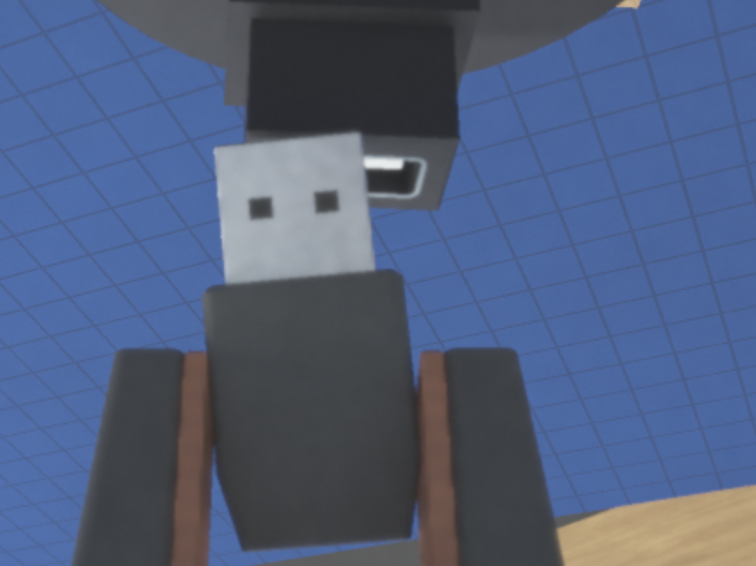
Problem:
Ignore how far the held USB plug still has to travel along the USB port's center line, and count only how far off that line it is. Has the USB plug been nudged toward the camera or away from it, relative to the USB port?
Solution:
Toward it
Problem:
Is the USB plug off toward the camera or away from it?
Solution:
toward
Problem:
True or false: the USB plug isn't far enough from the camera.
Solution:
True
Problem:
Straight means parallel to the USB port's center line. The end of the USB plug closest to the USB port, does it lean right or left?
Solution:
It leans left.
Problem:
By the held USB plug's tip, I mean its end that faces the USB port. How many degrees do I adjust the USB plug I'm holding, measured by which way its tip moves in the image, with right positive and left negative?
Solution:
6°
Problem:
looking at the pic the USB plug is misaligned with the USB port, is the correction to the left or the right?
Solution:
to the right
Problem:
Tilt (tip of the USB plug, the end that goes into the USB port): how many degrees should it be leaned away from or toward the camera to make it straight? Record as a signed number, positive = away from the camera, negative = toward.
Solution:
19°
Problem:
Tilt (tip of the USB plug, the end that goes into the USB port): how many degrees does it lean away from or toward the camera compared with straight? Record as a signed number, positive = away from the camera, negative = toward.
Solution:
-19°
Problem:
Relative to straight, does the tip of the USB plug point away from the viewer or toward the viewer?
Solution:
toward
